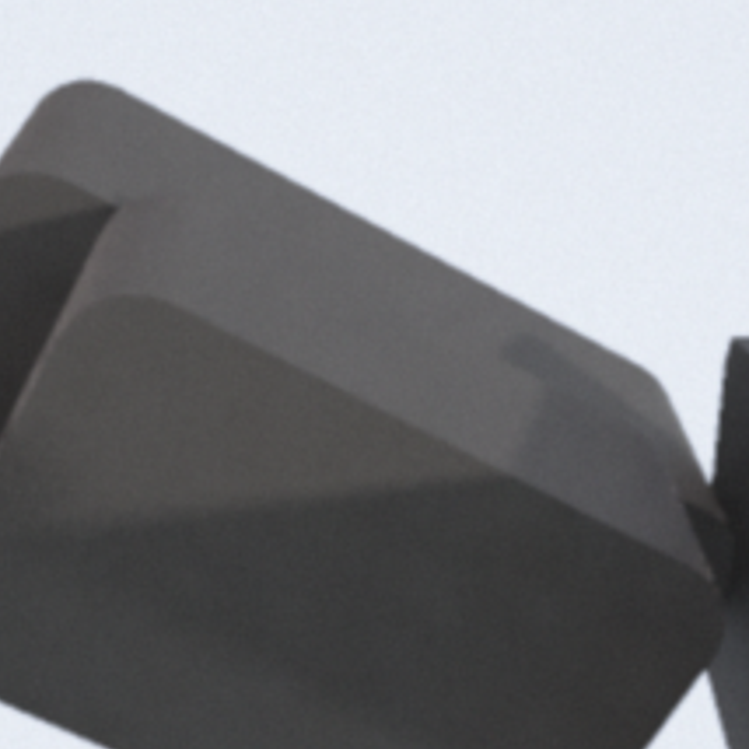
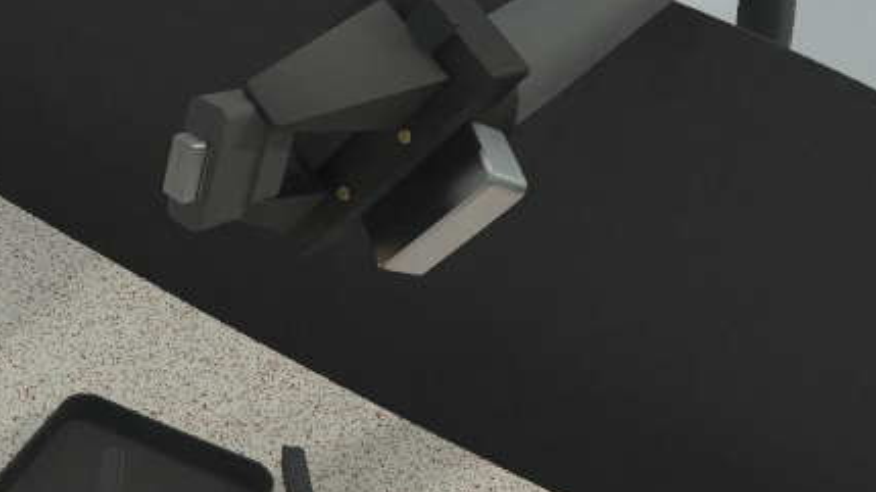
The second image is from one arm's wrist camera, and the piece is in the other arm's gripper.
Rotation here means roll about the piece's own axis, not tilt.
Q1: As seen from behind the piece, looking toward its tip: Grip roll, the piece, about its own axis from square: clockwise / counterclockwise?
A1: Clockwise
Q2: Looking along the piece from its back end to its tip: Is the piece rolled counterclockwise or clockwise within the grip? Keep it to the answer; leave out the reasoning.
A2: Clockwise
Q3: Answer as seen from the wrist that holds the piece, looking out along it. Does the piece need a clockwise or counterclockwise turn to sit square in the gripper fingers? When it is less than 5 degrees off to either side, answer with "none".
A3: Counterclockwise
